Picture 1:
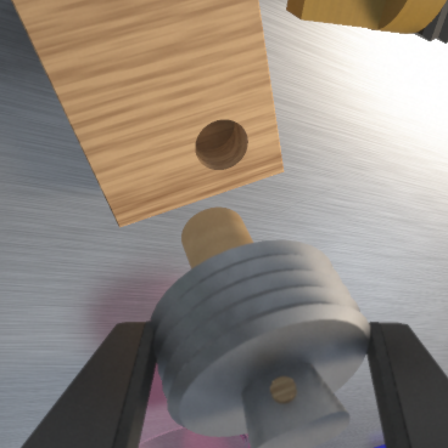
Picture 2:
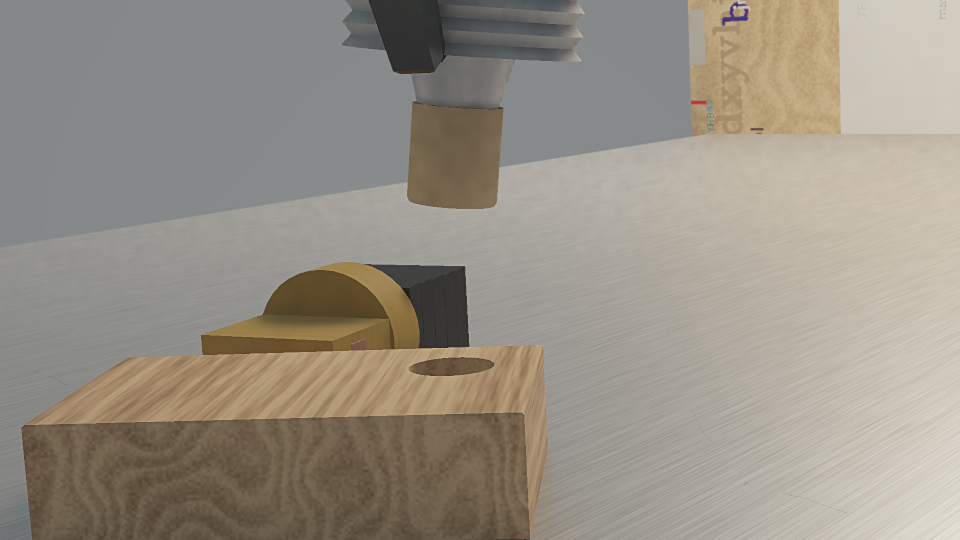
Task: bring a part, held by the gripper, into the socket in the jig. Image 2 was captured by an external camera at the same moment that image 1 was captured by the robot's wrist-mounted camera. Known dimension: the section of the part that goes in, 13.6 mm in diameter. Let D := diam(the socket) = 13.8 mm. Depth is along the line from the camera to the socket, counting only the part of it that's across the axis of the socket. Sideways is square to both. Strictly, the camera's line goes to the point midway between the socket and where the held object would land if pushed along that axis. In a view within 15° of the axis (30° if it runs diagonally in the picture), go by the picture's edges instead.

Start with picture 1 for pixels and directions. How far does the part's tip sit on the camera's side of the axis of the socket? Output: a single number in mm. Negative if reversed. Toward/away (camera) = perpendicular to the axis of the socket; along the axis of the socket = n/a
-1

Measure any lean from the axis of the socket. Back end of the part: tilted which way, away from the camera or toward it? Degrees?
Away from the camera, 7°

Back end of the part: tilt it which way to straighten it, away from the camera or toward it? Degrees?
Toward the camera, 7°

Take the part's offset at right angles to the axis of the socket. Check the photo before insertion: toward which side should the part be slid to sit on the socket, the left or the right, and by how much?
The right, 11 mm

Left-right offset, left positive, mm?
11 mm
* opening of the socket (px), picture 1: (222, 145)
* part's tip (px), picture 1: (212, 230)
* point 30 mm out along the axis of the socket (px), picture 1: (262, 210)
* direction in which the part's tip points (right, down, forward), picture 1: [-0.36, -0.69, 0.62]
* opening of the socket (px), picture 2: (451, 366)
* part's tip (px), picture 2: (451, 202)
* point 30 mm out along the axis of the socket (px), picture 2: (441, 179)
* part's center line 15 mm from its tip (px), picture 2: (458, 102)
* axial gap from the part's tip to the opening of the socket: 27 mm
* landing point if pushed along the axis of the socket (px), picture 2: (461, 381)
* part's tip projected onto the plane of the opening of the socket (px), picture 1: (183, 168)

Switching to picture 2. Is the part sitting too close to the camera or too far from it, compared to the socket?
Too close

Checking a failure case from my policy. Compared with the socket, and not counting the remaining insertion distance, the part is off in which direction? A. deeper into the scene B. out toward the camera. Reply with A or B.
B
